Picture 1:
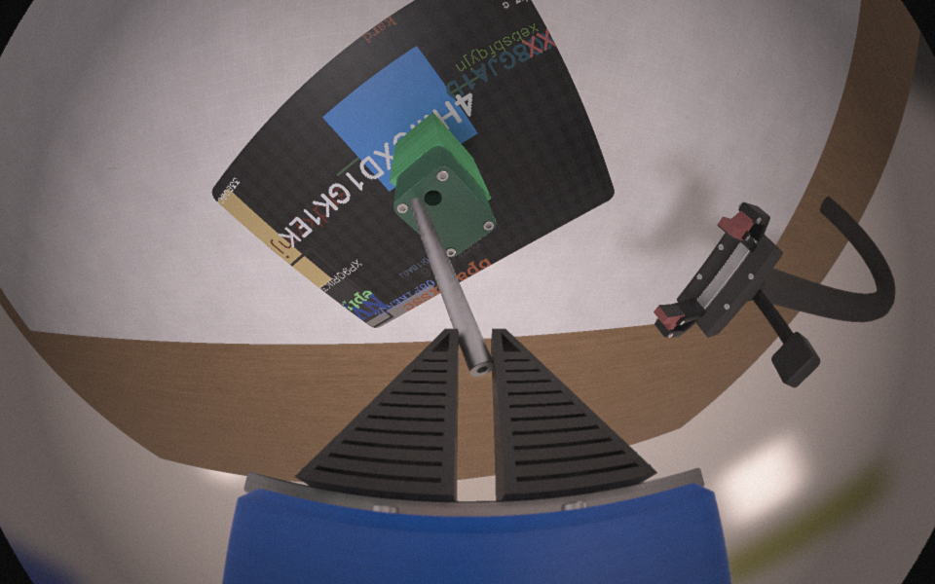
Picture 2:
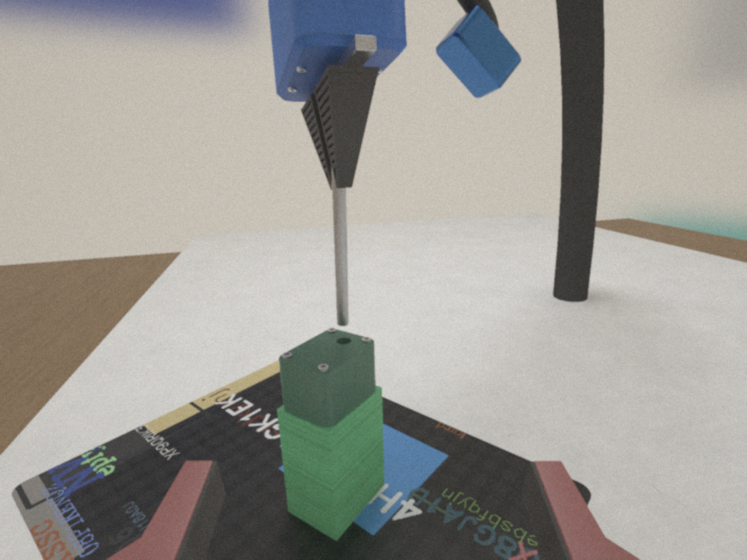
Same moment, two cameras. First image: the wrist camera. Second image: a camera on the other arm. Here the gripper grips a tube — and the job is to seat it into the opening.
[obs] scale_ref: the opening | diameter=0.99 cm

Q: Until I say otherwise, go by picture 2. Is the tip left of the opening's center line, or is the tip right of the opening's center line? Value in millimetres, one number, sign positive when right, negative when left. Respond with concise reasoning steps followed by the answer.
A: Tip at (342, 323), opening at (344, 340)
Gap along the axis ≈ 8.7 mm
Pushed straight in, it lands at (343, 335)
Its miss has a component of 0.2 px left
Scale that way ≈ 1.54 px/mm
Offset = 0.2 / 1.54 = 0.1 mm
Final answer: -0.1
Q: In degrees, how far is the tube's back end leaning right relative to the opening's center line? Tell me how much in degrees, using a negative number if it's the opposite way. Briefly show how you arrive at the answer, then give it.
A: Tip at (342, 323)
50 mm back along its center line: (340, 252)
If it were straight, that would be at (338, 248)
The difference has a component of 1.9 px right
At about 1.64 px/mm, that's 1.9 / 1.64 = 1.2 mm
Its back end leans asin(1.2 / 50) = 1° that way, so its tip points left
Final answer: 1
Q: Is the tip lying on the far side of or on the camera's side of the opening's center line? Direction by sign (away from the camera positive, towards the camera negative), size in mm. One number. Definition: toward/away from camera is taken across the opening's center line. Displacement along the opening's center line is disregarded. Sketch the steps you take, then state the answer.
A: Picture 2: tip at (342, 323), opening at (344, 340)
Picture 1: tip at (417, 204), opening at (433, 198)
Let g be the gap along the axis, d the offset away from picture 2's camera, and s the offset to the right in picture 2
s ≈ -0.1 mm
In picture 2 it looks 11.6 mm out along the axis: 0.9 g + 0.43 d = 11.6
In picture 1 it looks -8.4 mm across the axis (right is positive): -0.96 d + 0.28 s = -8.4
Solving: g = 8.7 mm, d = 8.7 mm
Final answer: 8.7
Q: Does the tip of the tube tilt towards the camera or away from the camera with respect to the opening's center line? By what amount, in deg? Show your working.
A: If it were straight, the tube would be seen about 67° from end-on
It's seen about 58° from end-on
Its back end leans 67 - 58 = 9° towards the camera, so its tip points away from the camera
Final answer: away, 9°
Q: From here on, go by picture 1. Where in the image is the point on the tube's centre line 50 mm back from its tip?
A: (440, 262)
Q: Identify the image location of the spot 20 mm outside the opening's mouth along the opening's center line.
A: (435, 216)
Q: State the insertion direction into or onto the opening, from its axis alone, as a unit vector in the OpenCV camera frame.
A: [-0.14, -0.69, 0.71]
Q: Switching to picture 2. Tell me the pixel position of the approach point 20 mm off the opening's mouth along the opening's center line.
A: (342, 311)
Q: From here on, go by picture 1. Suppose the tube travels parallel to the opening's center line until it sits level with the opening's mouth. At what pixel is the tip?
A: (417, 196)
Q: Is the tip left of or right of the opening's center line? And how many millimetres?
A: left, 8.5 mm
